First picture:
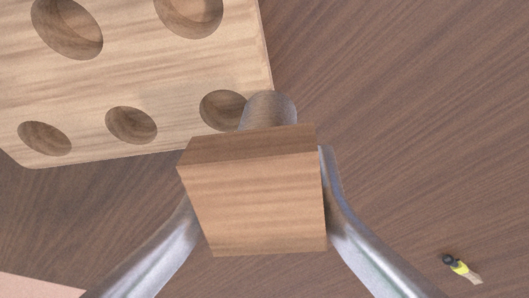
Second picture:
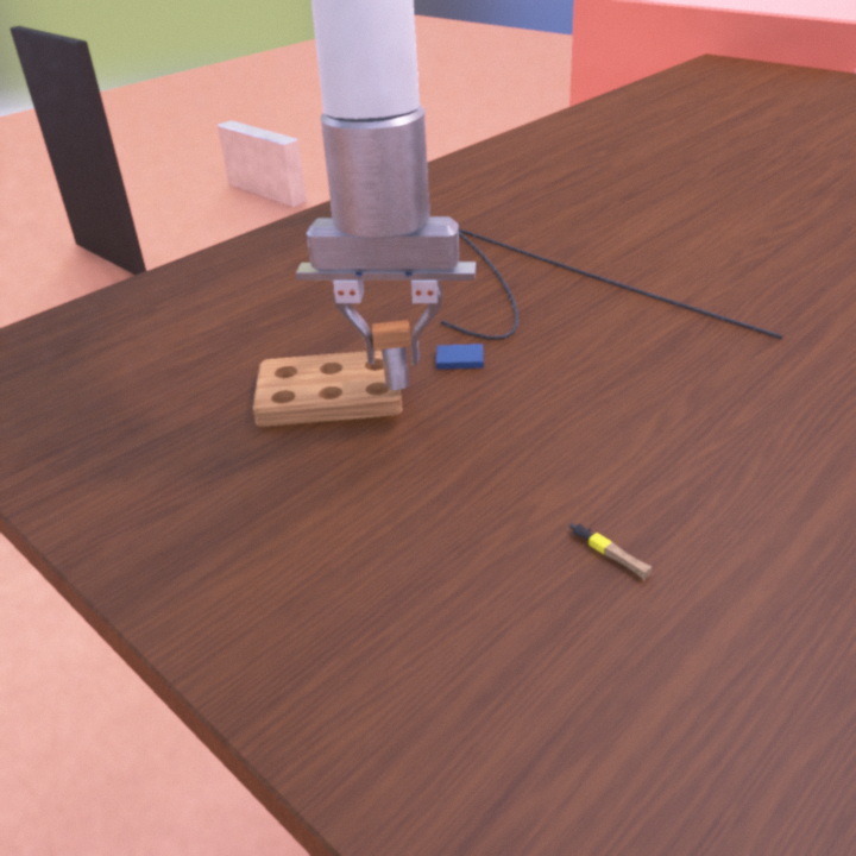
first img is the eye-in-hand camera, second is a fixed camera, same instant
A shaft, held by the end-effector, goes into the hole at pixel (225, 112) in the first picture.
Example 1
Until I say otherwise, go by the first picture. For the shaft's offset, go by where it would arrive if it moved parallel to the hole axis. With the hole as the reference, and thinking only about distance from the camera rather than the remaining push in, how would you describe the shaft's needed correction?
Further from the camera
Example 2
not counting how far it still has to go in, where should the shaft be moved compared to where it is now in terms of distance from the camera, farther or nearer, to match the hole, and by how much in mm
farther, 2 mm
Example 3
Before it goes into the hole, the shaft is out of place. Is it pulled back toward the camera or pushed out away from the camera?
Pulled back
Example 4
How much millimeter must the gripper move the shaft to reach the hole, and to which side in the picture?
15 mm to the left
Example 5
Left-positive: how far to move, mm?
15 mm
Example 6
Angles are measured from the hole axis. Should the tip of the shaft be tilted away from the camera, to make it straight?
No
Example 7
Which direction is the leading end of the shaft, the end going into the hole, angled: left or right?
right
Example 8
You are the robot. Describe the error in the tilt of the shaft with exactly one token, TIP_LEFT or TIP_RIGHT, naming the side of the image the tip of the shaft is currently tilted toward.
TIP_RIGHT
